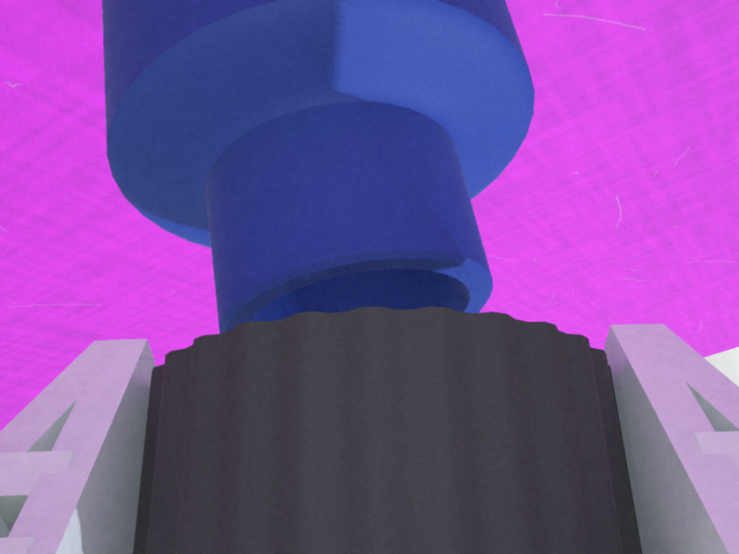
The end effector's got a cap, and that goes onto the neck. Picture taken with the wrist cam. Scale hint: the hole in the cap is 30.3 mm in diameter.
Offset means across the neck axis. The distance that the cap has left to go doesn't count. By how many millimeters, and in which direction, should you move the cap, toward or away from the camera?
14.4 mm away from the camera

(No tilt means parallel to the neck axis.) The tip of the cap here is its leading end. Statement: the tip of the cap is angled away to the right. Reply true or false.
true
